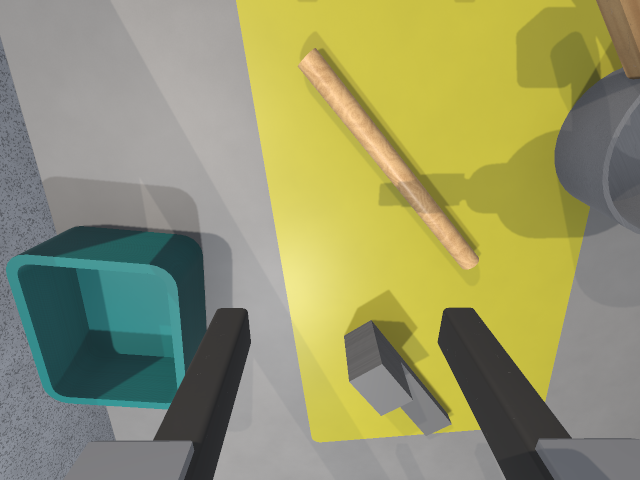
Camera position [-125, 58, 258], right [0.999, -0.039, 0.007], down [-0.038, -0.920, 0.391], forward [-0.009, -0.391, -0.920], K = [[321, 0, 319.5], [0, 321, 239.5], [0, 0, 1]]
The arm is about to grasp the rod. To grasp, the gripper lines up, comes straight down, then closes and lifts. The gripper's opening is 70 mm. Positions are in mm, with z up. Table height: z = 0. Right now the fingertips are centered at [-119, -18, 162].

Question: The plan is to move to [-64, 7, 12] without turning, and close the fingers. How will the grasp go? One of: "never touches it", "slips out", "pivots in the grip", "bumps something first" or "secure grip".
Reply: slips out

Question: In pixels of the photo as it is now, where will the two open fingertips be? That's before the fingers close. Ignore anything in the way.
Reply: [354, 173] and [445, 173]

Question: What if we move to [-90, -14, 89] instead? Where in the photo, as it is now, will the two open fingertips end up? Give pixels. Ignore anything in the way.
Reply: [323, 237] and [446, 237]

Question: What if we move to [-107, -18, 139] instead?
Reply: [286, 293] and [448, 292]

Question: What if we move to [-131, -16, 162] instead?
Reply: [215, 323] and [407, 322]

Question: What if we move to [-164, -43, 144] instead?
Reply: [162, 352] and [318, 351]
